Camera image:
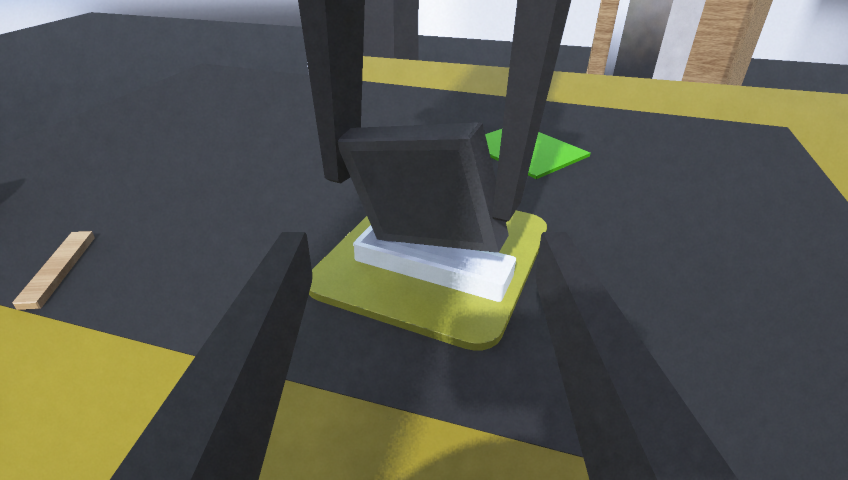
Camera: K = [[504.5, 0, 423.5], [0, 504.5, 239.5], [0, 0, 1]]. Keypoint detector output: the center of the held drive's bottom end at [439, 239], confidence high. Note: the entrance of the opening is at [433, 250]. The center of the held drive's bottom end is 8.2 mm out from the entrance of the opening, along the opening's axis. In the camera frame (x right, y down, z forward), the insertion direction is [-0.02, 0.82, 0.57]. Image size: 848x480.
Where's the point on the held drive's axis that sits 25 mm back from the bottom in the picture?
[423, 191]

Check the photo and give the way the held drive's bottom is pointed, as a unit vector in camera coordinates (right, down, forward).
[0.28, 0.78, 0.56]

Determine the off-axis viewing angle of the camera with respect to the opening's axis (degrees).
54

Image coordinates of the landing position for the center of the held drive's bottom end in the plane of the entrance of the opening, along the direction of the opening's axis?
[439, 254]

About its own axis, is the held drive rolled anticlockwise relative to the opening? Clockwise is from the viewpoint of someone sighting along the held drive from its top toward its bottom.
No

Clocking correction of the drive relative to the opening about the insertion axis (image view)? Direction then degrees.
CCW 6 deg

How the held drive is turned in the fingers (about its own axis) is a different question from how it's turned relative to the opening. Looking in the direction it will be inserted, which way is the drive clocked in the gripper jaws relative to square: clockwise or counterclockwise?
Clockwise

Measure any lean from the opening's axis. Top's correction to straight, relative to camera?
2° away from the camera.

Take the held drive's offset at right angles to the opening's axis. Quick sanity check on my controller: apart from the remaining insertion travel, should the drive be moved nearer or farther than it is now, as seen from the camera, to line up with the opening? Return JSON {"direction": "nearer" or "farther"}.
{"direction": "farther"}

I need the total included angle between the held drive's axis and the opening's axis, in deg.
17
